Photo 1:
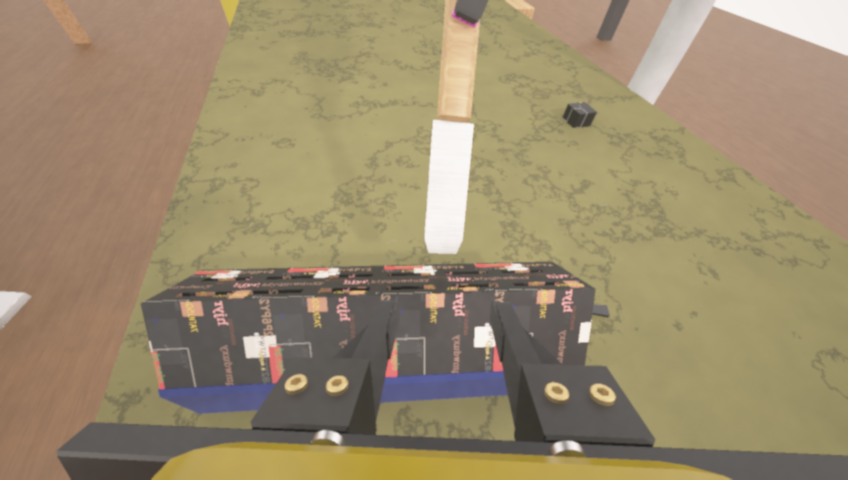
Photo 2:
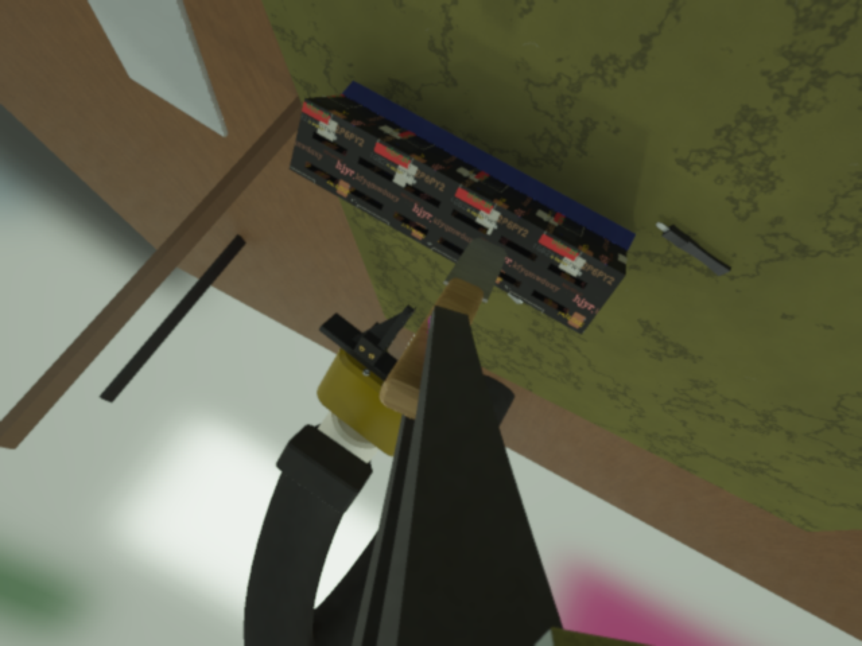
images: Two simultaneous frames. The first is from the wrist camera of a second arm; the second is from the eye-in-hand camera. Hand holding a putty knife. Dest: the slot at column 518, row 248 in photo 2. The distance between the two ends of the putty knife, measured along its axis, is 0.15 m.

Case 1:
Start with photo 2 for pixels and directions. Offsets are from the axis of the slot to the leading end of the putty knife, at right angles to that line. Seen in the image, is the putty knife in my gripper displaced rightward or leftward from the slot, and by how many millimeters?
Leftward, 12.8 mm
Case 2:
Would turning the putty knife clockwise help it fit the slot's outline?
Yes.
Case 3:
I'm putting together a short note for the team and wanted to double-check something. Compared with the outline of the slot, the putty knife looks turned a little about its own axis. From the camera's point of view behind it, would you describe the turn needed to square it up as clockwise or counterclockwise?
Clockwise
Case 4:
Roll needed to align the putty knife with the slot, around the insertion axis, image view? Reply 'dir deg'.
cw 4
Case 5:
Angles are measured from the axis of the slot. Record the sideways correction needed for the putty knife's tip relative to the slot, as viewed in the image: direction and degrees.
Right, 5°
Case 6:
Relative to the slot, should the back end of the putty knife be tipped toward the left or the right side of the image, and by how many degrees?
Toward the left side, 5 degrees
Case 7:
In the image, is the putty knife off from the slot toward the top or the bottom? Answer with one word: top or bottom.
top
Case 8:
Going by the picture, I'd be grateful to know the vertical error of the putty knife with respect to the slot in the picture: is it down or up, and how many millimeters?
Up, 5.2 mm
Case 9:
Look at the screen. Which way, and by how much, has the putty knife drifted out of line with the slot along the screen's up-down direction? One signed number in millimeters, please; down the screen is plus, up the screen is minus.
-5.2 mm
